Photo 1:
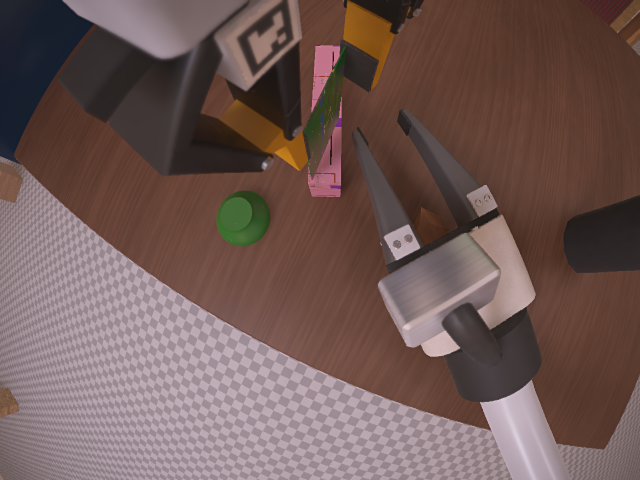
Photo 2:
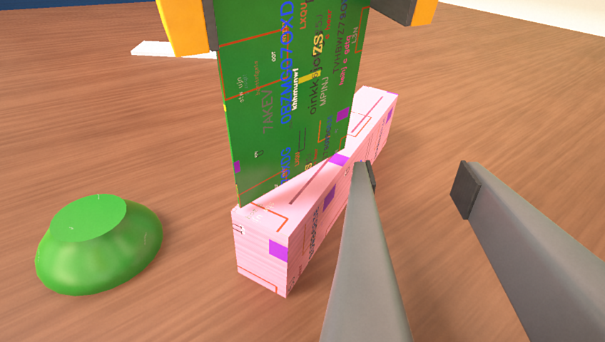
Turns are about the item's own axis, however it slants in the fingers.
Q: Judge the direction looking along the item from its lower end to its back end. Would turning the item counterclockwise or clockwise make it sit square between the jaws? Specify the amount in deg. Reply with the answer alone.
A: counterclockwise, 17 deg
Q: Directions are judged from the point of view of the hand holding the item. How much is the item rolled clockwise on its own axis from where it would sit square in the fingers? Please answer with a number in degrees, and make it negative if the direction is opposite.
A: -17
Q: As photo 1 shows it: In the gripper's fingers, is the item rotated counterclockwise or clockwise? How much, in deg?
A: counterclockwise, 17 deg
